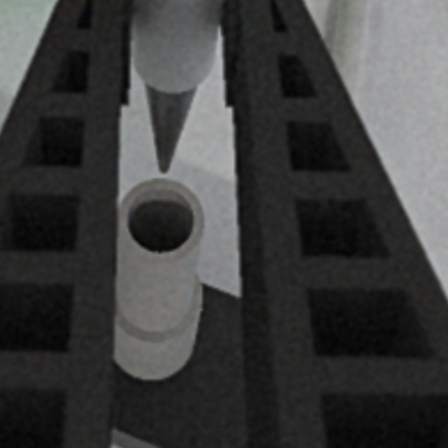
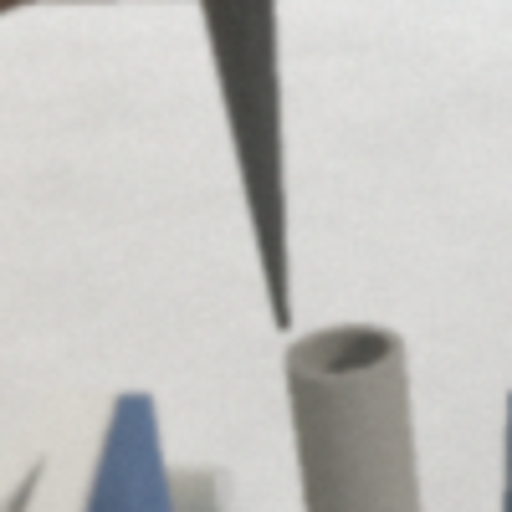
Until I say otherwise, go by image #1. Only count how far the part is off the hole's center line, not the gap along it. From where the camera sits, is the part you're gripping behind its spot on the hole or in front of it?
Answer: Behind
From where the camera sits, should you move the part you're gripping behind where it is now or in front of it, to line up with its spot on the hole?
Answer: In front
